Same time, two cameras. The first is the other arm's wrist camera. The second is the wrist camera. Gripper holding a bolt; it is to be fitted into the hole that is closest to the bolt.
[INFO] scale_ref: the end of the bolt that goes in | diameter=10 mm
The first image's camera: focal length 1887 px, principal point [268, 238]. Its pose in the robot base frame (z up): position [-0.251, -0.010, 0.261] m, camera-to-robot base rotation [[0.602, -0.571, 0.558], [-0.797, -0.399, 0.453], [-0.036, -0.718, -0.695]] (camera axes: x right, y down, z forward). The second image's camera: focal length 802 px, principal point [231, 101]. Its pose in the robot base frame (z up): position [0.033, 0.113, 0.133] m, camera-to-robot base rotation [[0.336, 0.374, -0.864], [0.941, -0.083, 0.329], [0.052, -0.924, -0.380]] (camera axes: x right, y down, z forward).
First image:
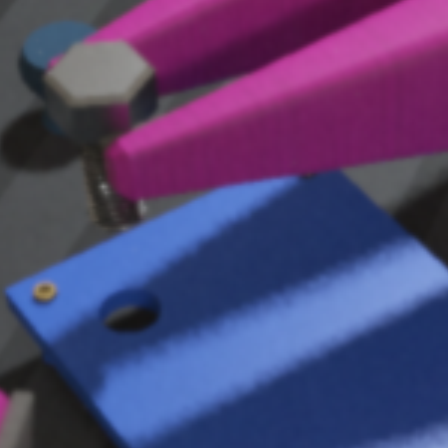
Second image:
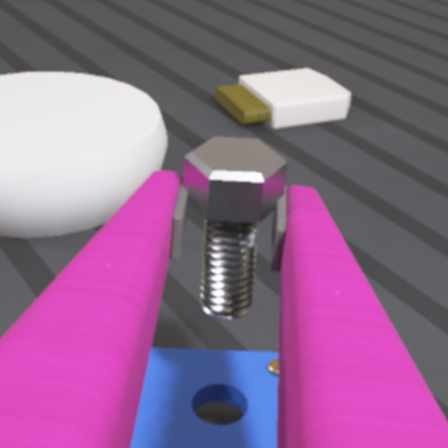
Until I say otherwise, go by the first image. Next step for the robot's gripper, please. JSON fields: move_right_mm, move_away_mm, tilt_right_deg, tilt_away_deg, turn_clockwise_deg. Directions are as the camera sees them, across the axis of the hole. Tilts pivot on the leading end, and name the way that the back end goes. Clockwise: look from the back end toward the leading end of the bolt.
{"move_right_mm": 0.1, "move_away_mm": -0.1, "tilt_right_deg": 0, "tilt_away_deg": 0, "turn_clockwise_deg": 0}
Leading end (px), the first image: [117, 213]
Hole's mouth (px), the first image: [130, 310]
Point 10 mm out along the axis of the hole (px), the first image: [125, 271]
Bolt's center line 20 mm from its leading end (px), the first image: [105, 124]
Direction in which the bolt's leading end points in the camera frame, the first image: [0.04, 0.72, 0.69]
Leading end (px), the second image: [226, 304]
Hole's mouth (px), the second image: [219, 403]
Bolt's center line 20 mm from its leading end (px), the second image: [232, 212]
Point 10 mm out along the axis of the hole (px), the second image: [222, 364]
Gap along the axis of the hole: 24.0 mm
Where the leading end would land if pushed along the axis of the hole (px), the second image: [220, 403]
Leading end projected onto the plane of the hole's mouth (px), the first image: [129, 310]
